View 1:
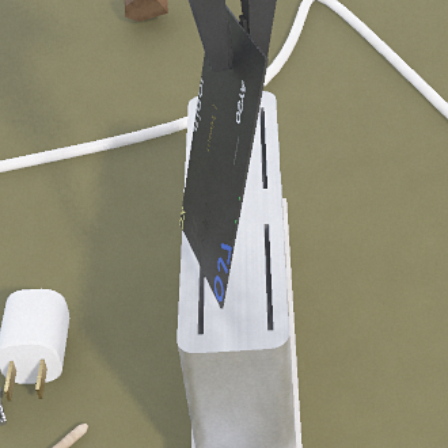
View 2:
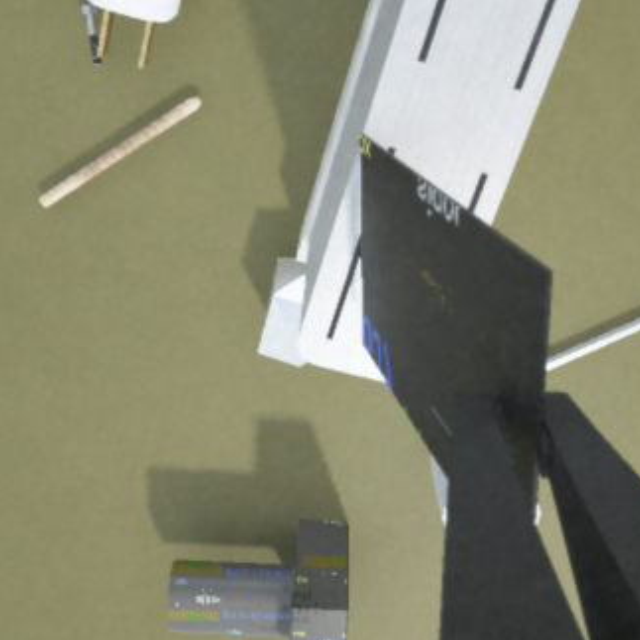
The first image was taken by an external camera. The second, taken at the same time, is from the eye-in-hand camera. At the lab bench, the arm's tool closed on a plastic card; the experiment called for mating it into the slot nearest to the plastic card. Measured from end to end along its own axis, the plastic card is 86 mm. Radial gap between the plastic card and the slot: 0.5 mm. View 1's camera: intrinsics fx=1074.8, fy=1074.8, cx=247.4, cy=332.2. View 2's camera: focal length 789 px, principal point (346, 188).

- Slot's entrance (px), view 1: (201, 278)
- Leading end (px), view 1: (200, 264)
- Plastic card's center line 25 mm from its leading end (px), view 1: (210, 200)
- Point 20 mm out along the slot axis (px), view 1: (195, 234)
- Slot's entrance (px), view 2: (359, 248)
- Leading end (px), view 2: (362, 242)
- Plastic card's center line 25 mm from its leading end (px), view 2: (396, 282)
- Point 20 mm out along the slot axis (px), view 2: (360, 288)
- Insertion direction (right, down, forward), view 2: [0.00, -0.37, 0.93]
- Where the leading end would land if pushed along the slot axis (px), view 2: (362, 236)
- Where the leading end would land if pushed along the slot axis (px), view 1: (201, 272)

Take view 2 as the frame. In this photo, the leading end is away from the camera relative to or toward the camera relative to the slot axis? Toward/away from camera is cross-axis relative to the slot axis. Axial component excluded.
Toward

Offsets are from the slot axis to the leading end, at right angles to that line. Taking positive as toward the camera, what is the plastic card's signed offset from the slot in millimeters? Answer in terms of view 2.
+3.3 mm

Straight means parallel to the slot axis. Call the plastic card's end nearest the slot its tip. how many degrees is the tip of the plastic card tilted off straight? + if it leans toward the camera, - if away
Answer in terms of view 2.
-4.7°

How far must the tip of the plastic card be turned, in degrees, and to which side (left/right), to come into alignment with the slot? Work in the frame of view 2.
16.0 degrees, right

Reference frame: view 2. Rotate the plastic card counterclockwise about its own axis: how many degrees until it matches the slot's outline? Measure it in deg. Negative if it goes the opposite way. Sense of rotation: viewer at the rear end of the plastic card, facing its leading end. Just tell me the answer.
-16.3

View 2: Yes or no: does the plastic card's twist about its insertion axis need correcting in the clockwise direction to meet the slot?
Yes

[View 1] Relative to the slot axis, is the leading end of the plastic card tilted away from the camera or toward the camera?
Toward

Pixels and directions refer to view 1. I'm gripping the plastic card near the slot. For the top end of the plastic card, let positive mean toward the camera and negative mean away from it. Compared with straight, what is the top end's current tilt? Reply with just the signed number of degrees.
-8.1

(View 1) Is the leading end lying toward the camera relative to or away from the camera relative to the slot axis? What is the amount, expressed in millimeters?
Away, 3.4 mm

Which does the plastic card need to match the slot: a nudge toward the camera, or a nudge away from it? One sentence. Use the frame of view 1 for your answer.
It needs a nudge toward the camera.
